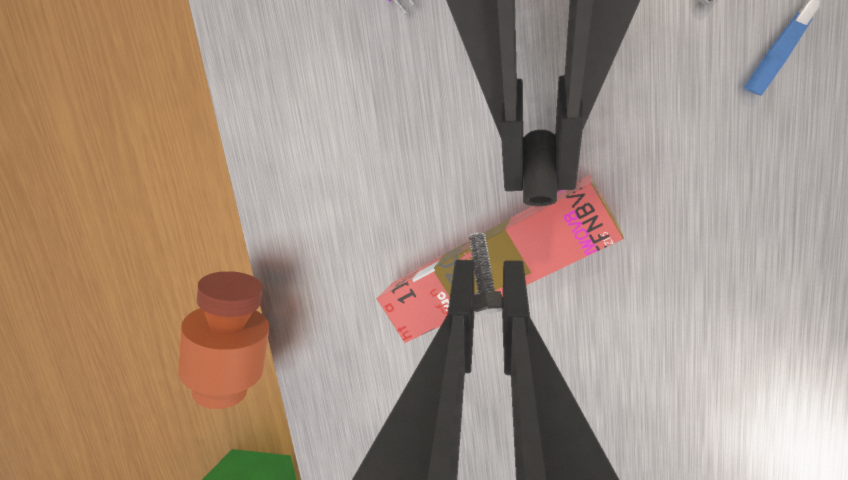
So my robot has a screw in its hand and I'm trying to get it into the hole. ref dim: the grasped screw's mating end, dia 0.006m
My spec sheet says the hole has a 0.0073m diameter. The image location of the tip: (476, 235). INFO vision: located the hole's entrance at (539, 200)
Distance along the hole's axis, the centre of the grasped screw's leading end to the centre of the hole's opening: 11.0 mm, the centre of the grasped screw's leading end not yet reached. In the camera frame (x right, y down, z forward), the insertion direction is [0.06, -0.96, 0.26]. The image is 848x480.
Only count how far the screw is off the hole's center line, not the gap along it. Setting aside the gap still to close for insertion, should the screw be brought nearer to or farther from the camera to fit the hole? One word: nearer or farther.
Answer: nearer

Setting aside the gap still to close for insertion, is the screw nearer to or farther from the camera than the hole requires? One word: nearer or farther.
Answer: farther

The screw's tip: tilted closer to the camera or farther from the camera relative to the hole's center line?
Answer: farther

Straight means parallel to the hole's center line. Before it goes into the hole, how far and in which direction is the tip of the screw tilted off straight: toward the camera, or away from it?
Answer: 4° away from the camera

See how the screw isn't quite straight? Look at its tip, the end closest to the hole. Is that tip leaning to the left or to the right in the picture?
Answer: Left

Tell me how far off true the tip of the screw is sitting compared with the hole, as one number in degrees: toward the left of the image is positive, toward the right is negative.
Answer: 11°

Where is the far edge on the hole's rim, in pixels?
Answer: (539, 204)

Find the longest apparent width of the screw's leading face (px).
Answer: 17 px

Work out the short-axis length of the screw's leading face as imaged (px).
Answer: 6 px

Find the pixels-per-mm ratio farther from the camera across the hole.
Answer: 1.0

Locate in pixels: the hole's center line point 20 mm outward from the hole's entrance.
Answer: (540, 259)

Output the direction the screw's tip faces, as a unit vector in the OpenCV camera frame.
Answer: [-0.12, -0.93, 0.35]

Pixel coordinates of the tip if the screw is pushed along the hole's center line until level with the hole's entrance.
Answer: (477, 205)
